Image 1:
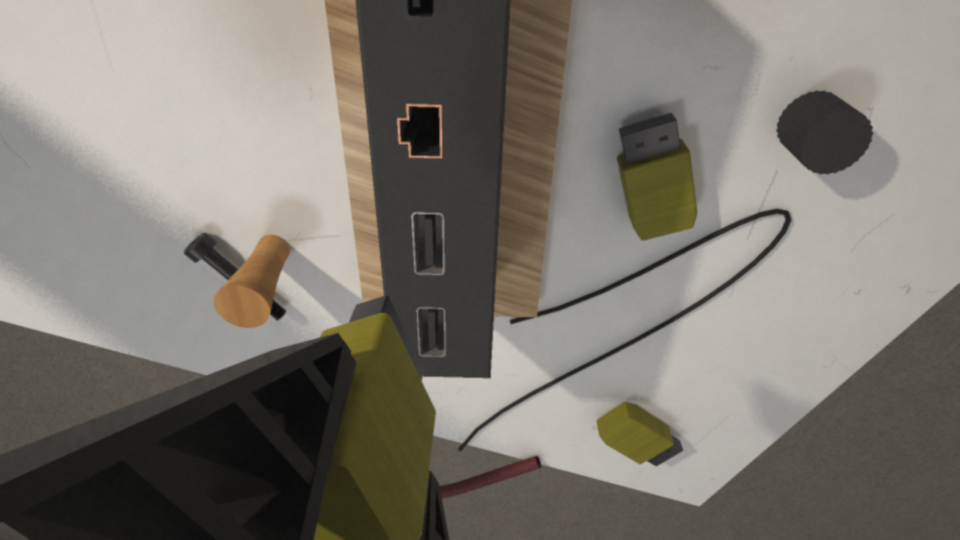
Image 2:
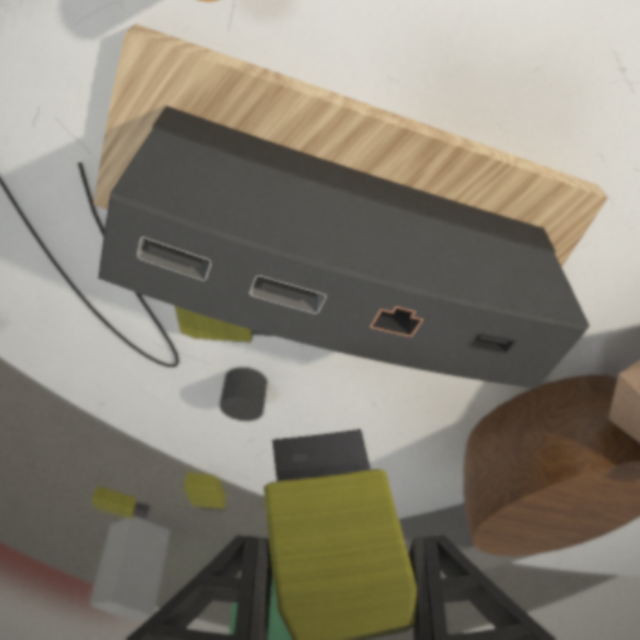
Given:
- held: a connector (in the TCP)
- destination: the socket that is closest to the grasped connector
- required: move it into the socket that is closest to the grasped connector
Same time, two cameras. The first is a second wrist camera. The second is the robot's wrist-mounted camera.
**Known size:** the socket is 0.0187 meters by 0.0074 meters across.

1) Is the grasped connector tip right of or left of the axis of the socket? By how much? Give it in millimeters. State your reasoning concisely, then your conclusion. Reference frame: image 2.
Tip at (317, 441), socket at (287, 295)
Gap along the axis ≈ 44.7 mm
Pushed straight in, it lands at (322, 295)
Its miss has a component of 34.8 px right
Scale that way ≈ 3.84 px/mm
Offset = 34.8 / 3.84 = 9.1 mm
So: 9.1 mm right
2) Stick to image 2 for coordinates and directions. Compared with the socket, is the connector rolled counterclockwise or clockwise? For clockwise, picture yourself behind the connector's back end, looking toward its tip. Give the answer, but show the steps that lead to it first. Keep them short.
Across its tip, its midline runs from (272, 445) to (361, 435)
Matched to the socket, that would run from (274, 438) to (357, 442)
So it's rolled about 21° counterclockwise
So: Counterclockwise
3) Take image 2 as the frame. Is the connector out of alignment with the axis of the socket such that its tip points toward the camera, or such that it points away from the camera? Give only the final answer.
Toward
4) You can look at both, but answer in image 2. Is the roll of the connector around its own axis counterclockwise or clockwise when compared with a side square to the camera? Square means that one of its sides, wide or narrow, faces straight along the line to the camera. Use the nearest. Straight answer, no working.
Clockwise
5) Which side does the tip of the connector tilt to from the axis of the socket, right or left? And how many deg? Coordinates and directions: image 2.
10° left
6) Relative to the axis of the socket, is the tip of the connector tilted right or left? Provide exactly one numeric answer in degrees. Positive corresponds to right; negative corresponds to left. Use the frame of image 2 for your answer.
-10
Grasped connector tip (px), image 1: (390, 338)
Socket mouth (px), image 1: (428, 244)
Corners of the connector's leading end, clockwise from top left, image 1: (354, 304), (388, 293), (424, 370), (393, 379)
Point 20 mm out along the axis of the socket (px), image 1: (421, 292)
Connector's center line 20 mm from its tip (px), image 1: (371, 408)
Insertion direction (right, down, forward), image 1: [0.01, -0.59, 0.81]
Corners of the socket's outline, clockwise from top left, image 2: (257, 275), (326, 295), (316, 313), (249, 294)
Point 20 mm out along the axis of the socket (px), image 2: (281, 352)
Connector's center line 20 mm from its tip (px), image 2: (332, 529)
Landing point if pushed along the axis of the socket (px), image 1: (415, 216)
